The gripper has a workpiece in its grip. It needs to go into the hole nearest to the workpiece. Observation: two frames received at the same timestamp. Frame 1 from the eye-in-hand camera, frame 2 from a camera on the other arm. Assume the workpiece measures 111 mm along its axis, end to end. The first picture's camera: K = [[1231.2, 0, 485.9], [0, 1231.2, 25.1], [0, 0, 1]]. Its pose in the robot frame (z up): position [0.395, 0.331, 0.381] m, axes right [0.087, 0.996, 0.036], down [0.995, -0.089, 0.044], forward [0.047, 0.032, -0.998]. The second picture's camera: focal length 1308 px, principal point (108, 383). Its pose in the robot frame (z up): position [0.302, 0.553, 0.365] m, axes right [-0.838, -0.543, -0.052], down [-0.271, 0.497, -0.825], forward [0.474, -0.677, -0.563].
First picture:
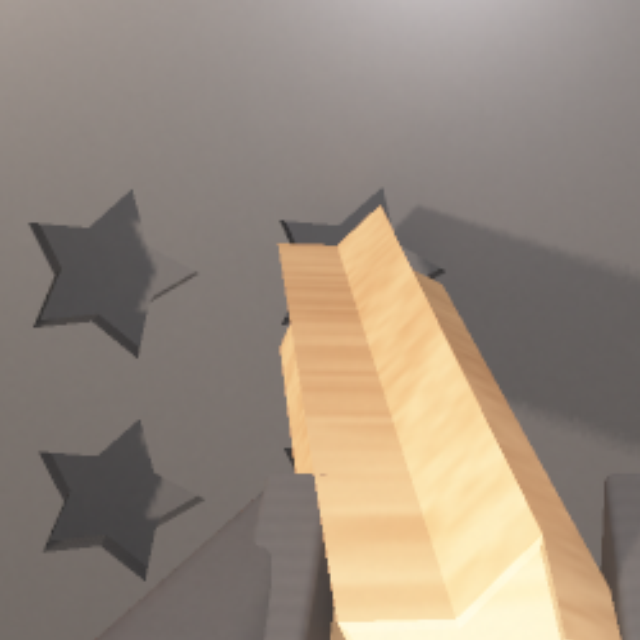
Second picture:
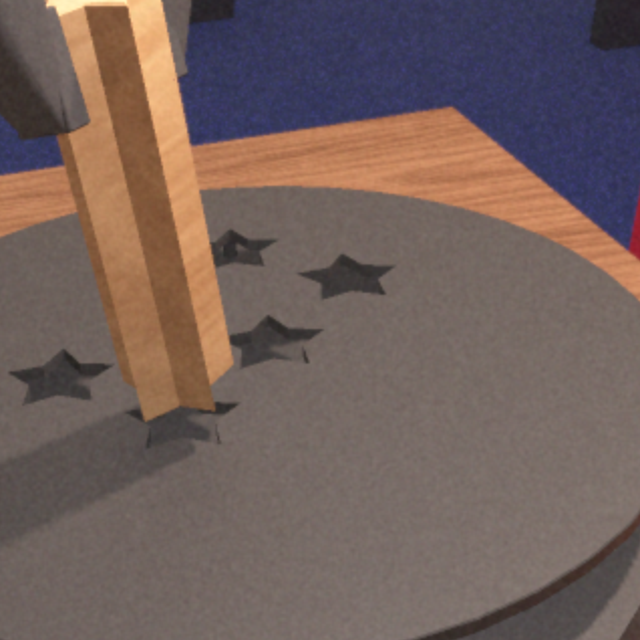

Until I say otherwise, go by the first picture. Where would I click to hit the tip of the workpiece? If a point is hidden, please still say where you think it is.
(352, 289)
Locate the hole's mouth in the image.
(354, 272)
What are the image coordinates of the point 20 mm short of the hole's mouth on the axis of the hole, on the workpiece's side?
(346, 310)
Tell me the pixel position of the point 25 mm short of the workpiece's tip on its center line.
(369, 342)
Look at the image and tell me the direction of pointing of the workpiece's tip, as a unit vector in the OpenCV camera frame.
[-0.21, -0.11, 0.97]
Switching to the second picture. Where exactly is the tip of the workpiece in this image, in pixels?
(179, 386)
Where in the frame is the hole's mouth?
(182, 417)
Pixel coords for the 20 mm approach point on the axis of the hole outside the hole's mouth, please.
(176, 353)
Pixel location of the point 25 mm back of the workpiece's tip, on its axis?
(161, 310)
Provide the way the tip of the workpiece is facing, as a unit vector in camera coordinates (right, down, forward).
[0.21, 0.75, 0.63]
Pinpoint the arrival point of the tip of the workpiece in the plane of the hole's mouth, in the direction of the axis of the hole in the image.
(182, 418)
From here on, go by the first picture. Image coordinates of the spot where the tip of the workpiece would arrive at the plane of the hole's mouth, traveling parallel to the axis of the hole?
(356, 270)
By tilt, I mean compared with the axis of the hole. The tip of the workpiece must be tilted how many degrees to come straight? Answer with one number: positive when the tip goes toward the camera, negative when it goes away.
+2°
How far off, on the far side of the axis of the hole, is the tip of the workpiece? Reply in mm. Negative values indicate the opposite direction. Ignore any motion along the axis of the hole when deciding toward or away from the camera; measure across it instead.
-0.3
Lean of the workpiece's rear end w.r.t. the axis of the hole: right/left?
right
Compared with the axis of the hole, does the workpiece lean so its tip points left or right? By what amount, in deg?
10 degrees left
